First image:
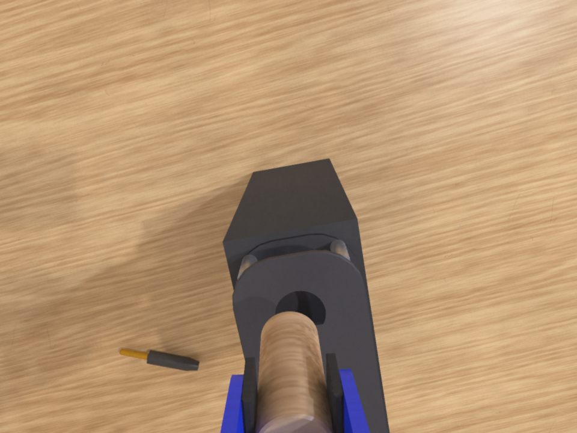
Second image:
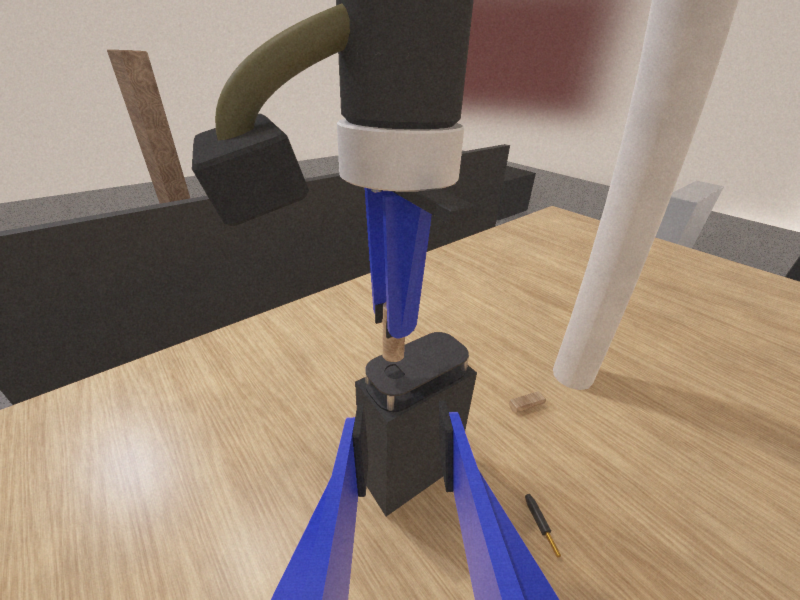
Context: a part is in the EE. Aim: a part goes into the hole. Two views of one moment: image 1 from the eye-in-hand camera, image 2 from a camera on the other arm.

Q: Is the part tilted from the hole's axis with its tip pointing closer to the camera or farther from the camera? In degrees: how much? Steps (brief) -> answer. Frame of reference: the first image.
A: If it were straight, the part would be seen about 29° from end-on
It's seen about 30° from end-on
Its back end leans 30 - 29 = 1° farther from the camera, so its tip points closer to the camera
=> closer, 1°
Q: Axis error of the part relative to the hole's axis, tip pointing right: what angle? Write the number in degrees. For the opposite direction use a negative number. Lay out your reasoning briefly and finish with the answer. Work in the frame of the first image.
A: Tip at (289, 336)
30 mm back along its center line: (293, 413)
If it were straight, that would be at (288, 410)
The difference has a component of 4.8 px right
At about 4.96 px/mm, that's 4.8 / 4.96 = 1.0 mm
Its back end leans asin(1.0 / 30) = 2° that way, so its tip points left
=> -2
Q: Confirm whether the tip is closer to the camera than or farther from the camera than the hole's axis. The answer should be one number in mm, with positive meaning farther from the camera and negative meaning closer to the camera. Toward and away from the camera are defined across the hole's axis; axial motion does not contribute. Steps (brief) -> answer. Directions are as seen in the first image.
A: The first image: tip at (289, 336), hole at (300, 314)
The second image: tip at (393, 355), hole at (395, 371)
Let g be the gap along the axis, d the offset away from the first image's camera, and s the offset to the right in the first image
s ≈ -3.1 mm
In the first image it looks 5.5 mm out along the axis: 0.45 g + 0.89 d + 0.02 s = 5.5
In the second image it looks 10.5 mm out along the axis: 0.71 g + 0.31 d + 0.63 s = 10.5
Solving: g = 19.0 mm, d = -3.4 mm
=> -3.4
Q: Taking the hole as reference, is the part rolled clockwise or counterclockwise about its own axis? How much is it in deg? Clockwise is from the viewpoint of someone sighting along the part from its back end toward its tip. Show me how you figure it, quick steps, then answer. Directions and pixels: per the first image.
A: Across its tip, its midline runs from (264, 342) to (314, 329)
Matched to the hole, that would run from (263, 340) to (315, 331)
So it's rolled about 6° counterclockwise
=> counterclockwise, 6°
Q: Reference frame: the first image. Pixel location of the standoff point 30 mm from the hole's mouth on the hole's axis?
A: (302, 371)
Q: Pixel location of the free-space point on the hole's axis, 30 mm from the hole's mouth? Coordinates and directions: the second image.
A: (396, 338)
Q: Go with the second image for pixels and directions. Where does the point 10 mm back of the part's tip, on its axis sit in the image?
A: (393, 343)
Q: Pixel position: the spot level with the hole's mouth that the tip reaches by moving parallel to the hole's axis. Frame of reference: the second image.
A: (392, 375)
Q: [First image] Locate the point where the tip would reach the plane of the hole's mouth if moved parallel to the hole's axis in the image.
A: (289, 304)
